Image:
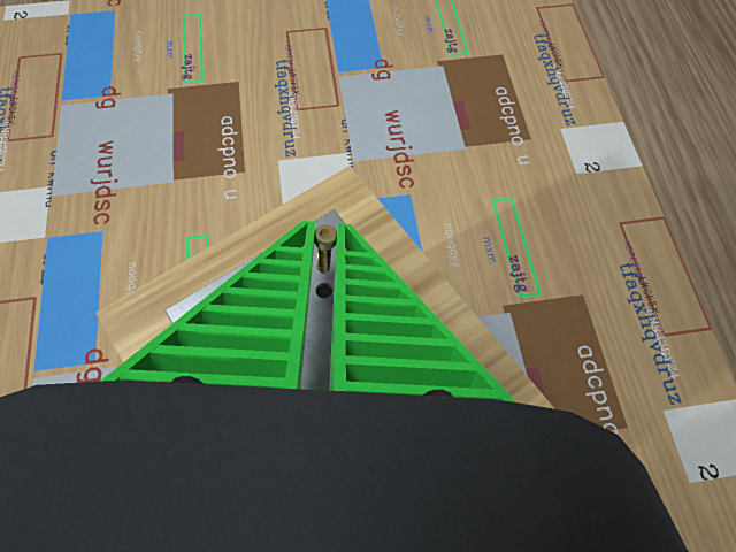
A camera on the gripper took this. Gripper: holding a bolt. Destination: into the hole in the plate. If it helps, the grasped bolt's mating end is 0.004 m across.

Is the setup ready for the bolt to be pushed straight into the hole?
No. Tilt the bolt's top 4.9° left, pivoting on its lower end. Move the bolt 0.08 cm left and 0.52 cm towards the camera. Then guide it straight in.
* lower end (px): [323, 267]
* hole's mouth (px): [324, 290]
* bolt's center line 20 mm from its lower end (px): [325, 236]
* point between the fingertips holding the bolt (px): [325, 231]
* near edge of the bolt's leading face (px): [324, 273]
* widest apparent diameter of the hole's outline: 17 px
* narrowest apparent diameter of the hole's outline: 15 px
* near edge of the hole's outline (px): [325, 298]
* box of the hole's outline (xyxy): [315, 282, 332, 298]
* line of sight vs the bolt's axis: 24.9°
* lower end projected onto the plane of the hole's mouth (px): [324, 274]
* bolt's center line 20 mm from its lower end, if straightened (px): [319, 236]
